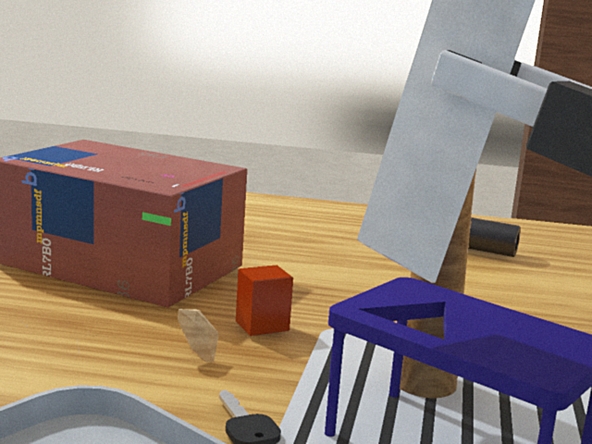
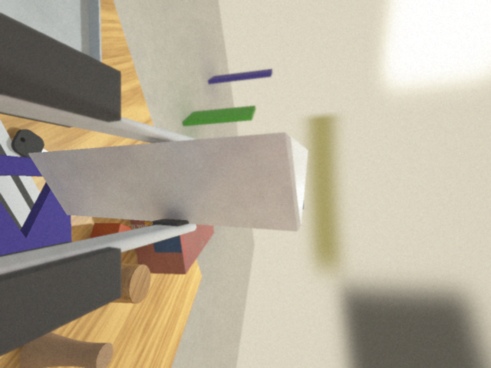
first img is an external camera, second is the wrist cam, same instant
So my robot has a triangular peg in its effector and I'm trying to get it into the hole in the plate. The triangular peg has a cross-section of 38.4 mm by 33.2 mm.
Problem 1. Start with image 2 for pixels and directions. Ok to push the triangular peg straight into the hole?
No. Swing the triangular peg's tail end 12° further from the camera, pivoting on its leading end. Move the triangular peg 10.6 mm toward the bottom of the picture and 1.1 mm nearer to the camera. Then push it straight in.
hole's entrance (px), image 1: [416, 316]
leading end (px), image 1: [408, 258]
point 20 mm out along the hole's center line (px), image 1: [421, 271]
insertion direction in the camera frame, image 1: [-0.07, 0.96, 0.28]
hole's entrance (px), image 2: [24, 196]
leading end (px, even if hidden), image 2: [65, 176]
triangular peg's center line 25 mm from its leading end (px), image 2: [95, 175]
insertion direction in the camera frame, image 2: [-0.98, 0.04, 0.20]
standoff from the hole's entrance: 28.2 mm
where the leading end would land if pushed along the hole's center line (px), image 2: [25, 178]
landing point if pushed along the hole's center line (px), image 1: [401, 322]
